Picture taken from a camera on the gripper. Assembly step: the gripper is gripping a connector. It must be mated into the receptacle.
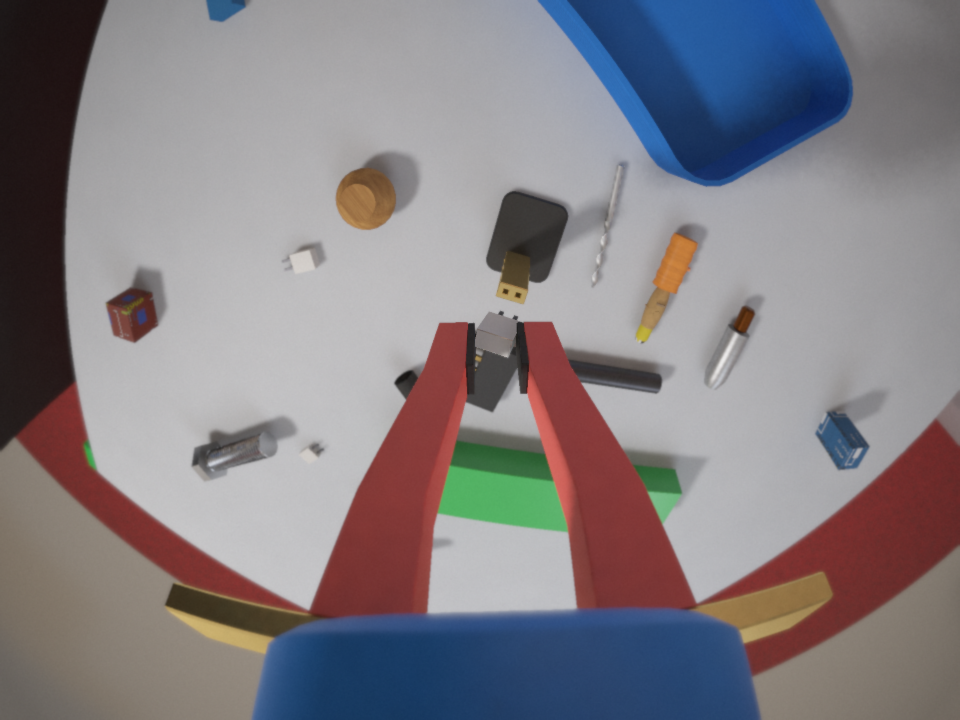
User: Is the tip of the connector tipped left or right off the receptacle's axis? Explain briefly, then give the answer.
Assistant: Tip at [508, 315]
20 mm back along its center line: [494, 340]
If it were straight, that would be at [504, 343]
The difference has a component of 10.4 px left
At about 3.35 px/mm, that's 10.4 / 3.35 = 3.1 mm
Its back end leans asin(3.1 / 20) = 9° that way, so its tip points right
=> right
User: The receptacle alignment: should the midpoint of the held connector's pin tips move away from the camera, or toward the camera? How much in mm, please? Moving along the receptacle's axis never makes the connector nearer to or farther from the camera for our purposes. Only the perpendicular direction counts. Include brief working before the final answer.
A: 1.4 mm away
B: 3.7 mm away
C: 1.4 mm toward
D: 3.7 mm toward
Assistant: Tip at [508, 315], receptacle at [511, 293]
Gap along the axis ≈ 23.4 mm
Pushed straight in, it lands at [512, 290]
Its miss has a component of 3.4 px toward the camera
Scale that way ≈ 2.36 px/mm
Offset = 3.4 / 2.36 = 1.4 mm
=> A
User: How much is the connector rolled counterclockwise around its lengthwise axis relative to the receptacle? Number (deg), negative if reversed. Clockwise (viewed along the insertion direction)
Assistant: 3
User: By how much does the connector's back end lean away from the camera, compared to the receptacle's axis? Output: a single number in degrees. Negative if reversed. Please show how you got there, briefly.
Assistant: Tip at [508, 315]
20 mm back along its center line: [494, 340]
If it were straight, that would be at [504, 343]
The difference has a component of 1.4 px toward the camera
At about 2.93 px/mm, that's 1.4 / 2.93 = 0.5 mm
Its back end leans asin(0.5 / 20) = 1° that way, so its tip points away from the camera
=> -1
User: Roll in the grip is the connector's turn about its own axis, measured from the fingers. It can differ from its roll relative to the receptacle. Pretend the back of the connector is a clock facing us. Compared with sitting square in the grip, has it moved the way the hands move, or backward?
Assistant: It has moved the way the hands move, 14°.
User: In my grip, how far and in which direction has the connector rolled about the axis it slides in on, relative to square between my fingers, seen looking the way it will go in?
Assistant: 14° clockwise
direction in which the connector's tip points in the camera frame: [0.27, -0.46, 0.84]
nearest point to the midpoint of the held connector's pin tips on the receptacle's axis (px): [507, 319]
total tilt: 9°
